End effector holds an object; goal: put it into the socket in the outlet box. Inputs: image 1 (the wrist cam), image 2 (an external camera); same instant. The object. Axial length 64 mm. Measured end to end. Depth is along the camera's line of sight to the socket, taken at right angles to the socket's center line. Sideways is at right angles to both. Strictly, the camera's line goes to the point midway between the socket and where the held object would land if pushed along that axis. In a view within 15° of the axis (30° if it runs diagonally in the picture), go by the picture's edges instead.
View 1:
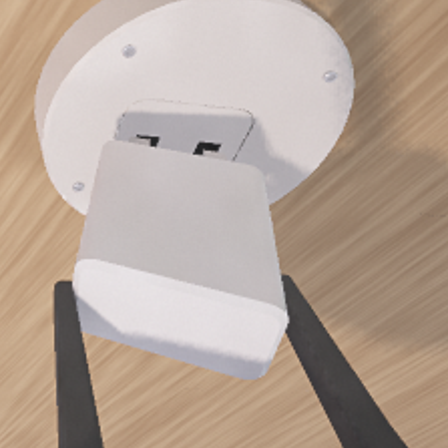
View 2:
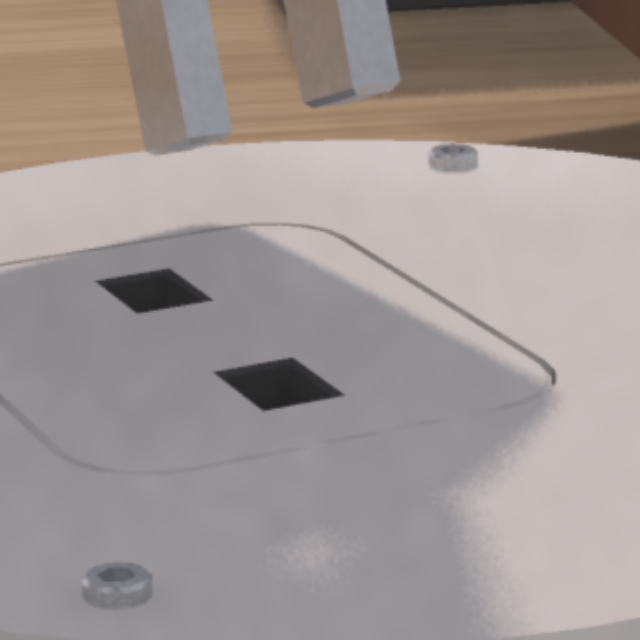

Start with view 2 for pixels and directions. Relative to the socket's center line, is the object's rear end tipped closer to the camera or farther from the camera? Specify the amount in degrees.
farther, 20 degrees
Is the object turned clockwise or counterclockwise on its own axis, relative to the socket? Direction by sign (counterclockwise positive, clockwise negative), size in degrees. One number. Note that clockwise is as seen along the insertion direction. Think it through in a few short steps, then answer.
Across its leading end, its midline runs from (244, 128) to (290, 121)
Matched to the socket, that would run from (242, 128) to (292, 120)
So it's rolled about 10° counterclockwise
Answer: +10
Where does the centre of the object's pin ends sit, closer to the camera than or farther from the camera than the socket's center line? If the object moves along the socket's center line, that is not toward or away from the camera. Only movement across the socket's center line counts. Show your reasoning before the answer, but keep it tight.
View 2: leading end at (267, 124), socket at (213, 335)
View 1: leading end at (175, 149), socket at (176, 146)
Let g be the gap along the axis, d the offset away from view 2's camera, and s the offset to the right in view 2
s ≈ 4.4 mm
In view 2 it looks 15.0 mm out along the axis: 0.94 g + 0.34 d = 15.0
In view 1 it looks 0.6 mm out along the axis: 0.72 g - 0.63 d - 0.3 s = 0.6
Solving: g = 12.1 mm, d = 10.7 mm
Answer: farther
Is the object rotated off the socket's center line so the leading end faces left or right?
right
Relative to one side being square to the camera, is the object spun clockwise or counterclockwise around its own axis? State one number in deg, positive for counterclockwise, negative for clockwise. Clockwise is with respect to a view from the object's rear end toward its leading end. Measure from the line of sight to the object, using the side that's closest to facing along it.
+34
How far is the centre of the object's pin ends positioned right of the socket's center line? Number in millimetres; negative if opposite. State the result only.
+4.4
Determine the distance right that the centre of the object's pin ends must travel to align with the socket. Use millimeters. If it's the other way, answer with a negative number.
-4.4
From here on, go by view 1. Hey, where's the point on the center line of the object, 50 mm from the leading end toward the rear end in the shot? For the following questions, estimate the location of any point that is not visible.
(170, 273)
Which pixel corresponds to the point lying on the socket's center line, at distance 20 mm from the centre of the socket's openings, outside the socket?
(199, 188)
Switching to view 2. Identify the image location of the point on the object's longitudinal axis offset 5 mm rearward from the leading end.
(254, 55)
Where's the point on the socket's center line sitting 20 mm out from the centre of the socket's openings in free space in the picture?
(203, 56)
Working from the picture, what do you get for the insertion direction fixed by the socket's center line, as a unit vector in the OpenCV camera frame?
[0.03, 0.89, 0.45]
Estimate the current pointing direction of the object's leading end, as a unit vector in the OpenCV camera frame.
[0.19, 0.97, 0.12]
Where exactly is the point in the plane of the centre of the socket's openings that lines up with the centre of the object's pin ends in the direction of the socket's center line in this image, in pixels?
(271, 284)
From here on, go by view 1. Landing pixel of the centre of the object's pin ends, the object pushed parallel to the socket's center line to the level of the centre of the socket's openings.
(162, 124)
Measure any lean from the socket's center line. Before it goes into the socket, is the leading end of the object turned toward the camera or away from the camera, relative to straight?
away
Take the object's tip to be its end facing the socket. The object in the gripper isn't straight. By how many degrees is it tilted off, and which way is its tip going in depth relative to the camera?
14°, tip away from the camera
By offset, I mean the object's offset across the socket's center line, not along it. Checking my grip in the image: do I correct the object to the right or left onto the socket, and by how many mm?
Right, 0.7 mm
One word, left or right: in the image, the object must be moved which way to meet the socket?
right
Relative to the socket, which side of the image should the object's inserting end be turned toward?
Left
